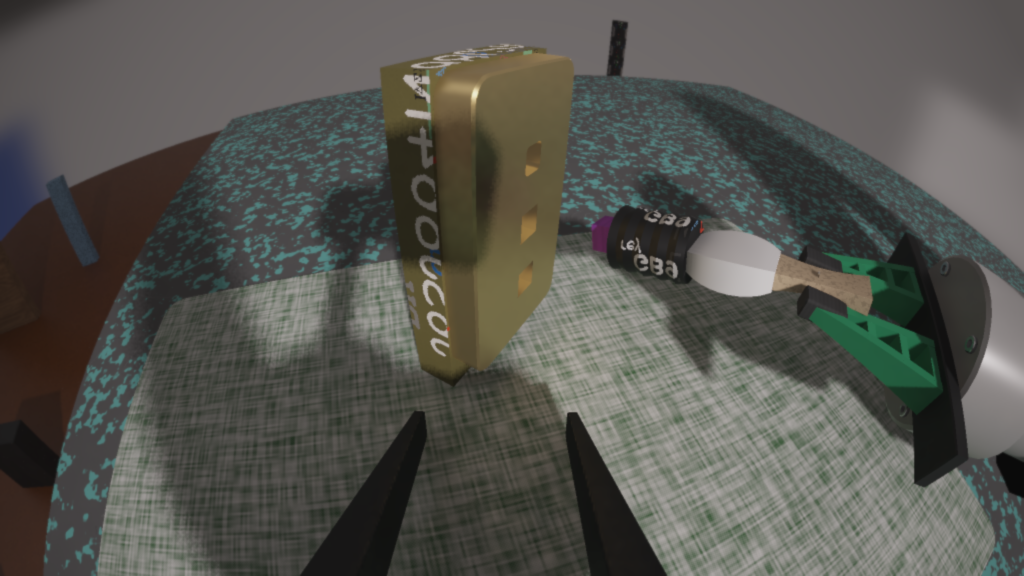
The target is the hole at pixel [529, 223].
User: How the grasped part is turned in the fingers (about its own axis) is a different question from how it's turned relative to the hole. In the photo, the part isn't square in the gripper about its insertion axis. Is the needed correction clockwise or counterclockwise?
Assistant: Counterclockwise

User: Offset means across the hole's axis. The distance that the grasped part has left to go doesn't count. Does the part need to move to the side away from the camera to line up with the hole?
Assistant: No

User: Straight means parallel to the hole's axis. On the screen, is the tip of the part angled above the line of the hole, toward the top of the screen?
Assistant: No

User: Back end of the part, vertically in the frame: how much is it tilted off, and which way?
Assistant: 7°, up

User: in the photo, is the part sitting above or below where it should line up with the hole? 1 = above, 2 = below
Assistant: 1

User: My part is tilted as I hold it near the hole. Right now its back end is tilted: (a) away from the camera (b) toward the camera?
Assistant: b
